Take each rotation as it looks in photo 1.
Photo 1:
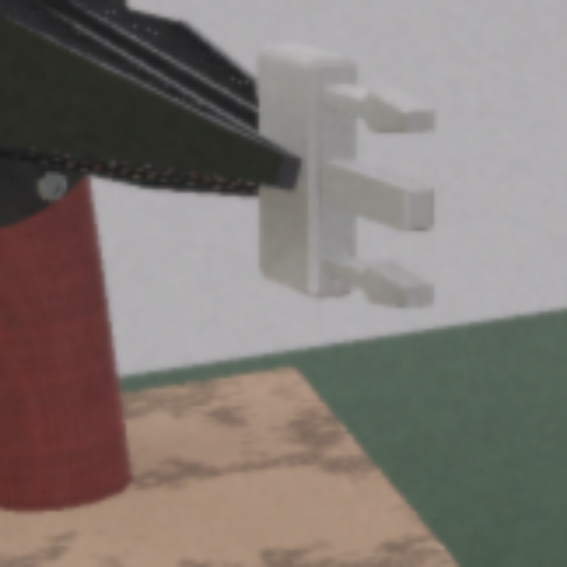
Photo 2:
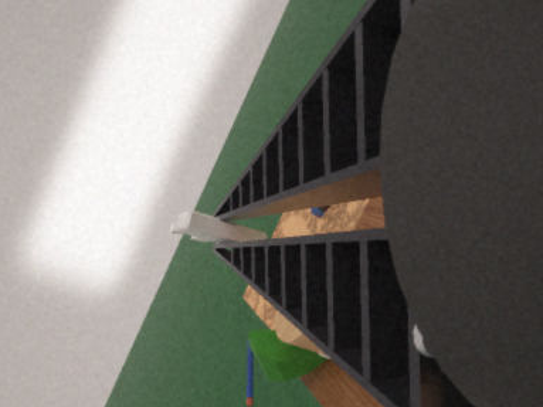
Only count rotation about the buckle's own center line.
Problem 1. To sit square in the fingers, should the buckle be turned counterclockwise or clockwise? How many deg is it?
16° clockwise
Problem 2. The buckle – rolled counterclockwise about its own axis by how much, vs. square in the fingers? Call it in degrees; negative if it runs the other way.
+16
